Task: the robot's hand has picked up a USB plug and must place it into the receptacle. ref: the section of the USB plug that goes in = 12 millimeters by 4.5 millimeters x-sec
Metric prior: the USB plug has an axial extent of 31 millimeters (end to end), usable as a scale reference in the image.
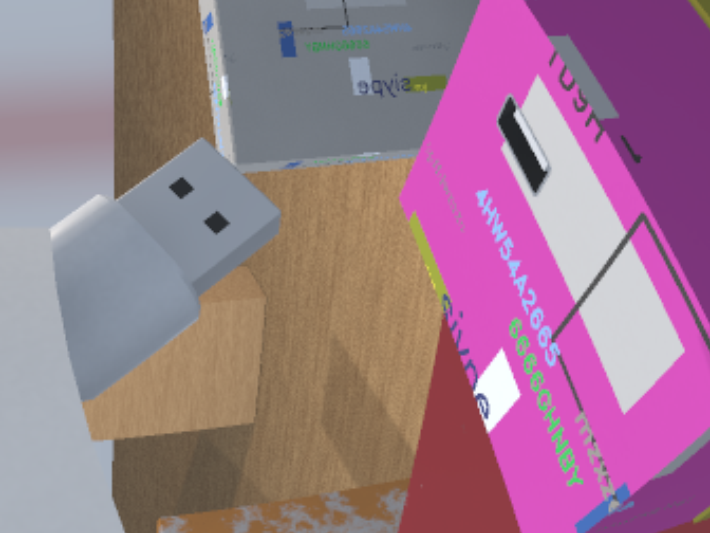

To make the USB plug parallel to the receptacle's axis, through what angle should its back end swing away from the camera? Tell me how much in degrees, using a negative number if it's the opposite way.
9
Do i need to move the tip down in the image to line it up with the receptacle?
No
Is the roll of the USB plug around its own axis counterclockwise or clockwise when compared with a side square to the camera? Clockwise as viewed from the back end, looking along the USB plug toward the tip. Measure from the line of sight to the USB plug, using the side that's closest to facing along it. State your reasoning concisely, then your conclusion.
Across its tip, its midline runs from (202, 147) to (281, 222)
Square to the camera, that would run from (205, 137) to (277, 230)
So it's rolled about 24° counterclockwise
Final answer: Counterclockwise
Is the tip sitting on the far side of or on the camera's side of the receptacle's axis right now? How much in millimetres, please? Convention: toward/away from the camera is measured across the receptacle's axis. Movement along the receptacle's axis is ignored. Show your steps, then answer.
Tip at (241, 183), receptacle at (522, 144)
Gap along the axis ≈ 41.4 mm
Pushed straight in, it lands at (574, 150)
Its miss has a component of 51.2 px towards the camera
Scale that way ≈ 4.47 px/mm
Offset = 51.2 / 4.47 = 11.5 mm
Final answer: Camera's side, 11.5 mm
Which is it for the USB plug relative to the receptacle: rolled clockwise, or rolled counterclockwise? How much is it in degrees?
Clockwise, 4°
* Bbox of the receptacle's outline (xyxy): [497, 94, 550, 194]
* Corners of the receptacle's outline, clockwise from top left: (510, 94), (550, 168), (535, 194), (497, 121)
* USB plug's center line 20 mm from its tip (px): (85, 301)
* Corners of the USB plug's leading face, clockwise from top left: (202, 135), (282, 210), (280, 233), (203, 159)
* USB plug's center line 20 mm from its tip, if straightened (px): (45, 198)
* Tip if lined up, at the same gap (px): (212, 172)
